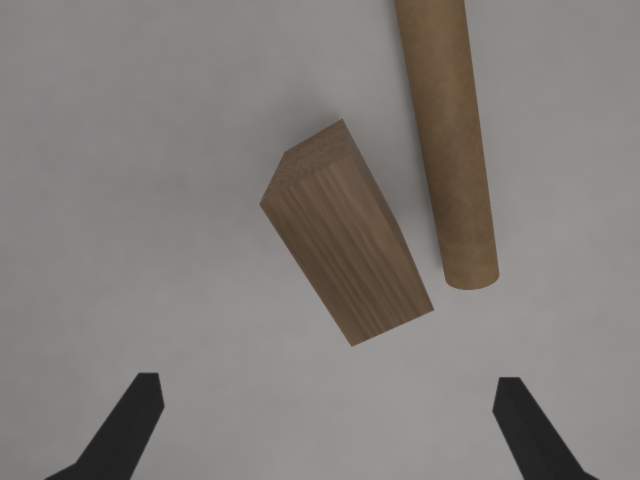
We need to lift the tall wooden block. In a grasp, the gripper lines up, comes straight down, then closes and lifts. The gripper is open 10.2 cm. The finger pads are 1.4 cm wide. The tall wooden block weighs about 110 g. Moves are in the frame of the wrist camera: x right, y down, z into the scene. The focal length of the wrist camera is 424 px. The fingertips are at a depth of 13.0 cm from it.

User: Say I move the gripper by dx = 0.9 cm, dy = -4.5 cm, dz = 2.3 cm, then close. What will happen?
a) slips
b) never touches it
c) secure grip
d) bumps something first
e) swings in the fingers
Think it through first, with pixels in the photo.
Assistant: Open fingertips: [209, 244] and [492, 246]
Their height above the table: 7.5 cm
Way in: clear.
The fingers overlap it by 1.0 cm from their tips.
Width at the pads: 4.5 cm
Once gripped, the pads press on it about 10° from head-on.
Weight: about 110 g
Center of mass: [346, 217], 0.1 cm horizontally from the middle of where it's gripped
The pads can hold that.
Answer: c

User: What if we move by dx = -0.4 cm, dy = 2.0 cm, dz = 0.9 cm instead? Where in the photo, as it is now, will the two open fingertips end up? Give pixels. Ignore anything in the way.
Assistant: [160, 442] and [473, 447]

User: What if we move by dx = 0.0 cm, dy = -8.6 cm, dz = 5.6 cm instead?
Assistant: [210, 151] and [442, 151]

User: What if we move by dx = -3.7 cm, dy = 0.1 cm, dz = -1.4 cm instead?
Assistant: [8, 411] and [381, 416]
